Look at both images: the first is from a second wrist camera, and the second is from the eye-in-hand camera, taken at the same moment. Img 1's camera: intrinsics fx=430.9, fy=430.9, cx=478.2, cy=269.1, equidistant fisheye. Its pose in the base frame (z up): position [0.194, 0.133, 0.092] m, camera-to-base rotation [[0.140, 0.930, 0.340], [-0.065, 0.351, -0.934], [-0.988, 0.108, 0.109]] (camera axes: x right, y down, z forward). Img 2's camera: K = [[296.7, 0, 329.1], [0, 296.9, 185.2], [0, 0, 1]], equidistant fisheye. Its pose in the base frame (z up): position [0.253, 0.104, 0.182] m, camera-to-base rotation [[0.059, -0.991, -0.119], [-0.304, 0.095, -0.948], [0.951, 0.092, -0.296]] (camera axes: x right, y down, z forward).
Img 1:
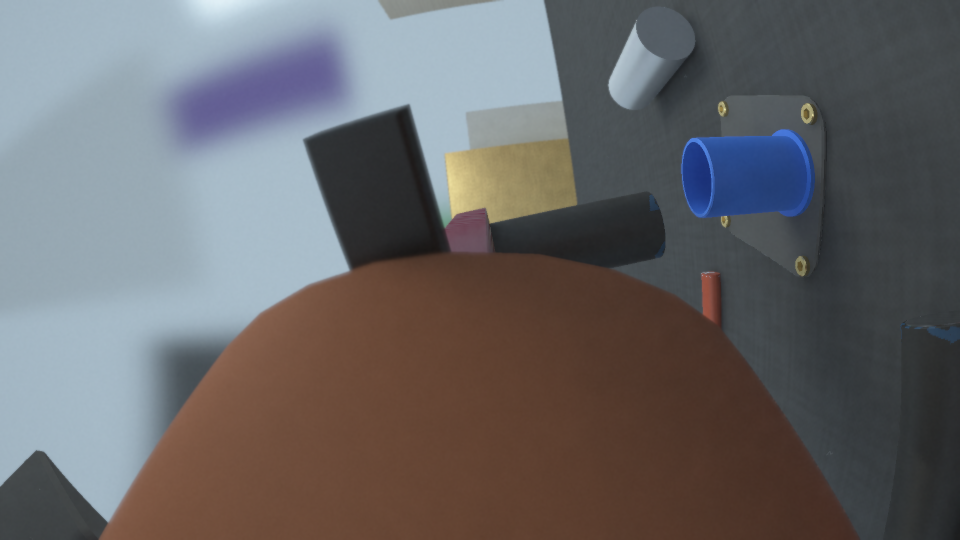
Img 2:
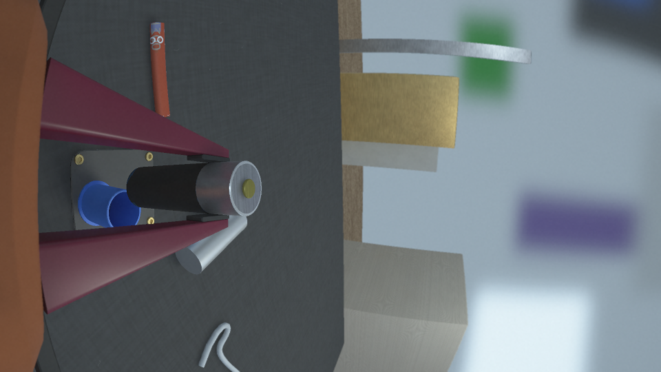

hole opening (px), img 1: [696, 178]
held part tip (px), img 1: [653, 224]
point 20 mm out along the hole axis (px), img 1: [634, 182]
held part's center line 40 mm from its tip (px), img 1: [529, 250]
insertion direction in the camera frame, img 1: [0.99, -0.11, -0.11]
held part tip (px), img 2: [142, 187]
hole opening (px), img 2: [124, 211]
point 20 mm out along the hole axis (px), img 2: [145, 217]
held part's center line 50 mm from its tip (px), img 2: [208, 188]
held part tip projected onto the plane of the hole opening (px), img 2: [128, 185]
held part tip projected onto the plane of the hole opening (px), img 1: [691, 220]
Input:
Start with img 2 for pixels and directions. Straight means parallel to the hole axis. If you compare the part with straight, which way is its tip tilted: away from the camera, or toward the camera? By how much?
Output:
Away from the camera, 3 degrees
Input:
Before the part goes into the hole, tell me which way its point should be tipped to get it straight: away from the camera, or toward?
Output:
Toward
